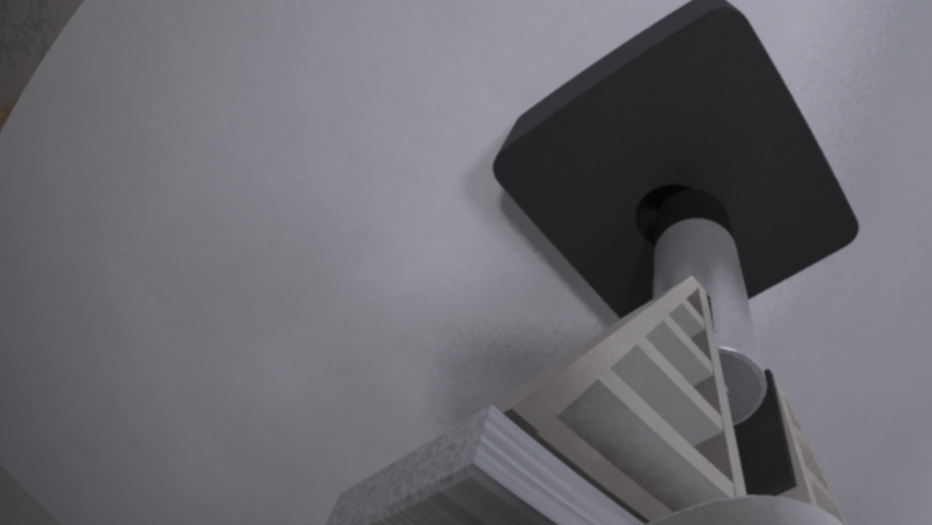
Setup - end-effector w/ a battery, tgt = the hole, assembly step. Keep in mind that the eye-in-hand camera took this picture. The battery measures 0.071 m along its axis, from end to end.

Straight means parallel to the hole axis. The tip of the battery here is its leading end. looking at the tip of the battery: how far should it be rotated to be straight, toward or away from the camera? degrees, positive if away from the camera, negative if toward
-4°

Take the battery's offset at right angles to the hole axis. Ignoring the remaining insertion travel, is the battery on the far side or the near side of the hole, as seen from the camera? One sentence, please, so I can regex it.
It is on the near side.

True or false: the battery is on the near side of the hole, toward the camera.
True

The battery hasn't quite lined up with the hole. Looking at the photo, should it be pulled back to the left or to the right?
It should be pulled back to the left.

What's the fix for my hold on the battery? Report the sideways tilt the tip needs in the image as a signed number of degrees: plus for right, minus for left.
-2°

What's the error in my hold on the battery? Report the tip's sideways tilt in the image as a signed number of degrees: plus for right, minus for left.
2°
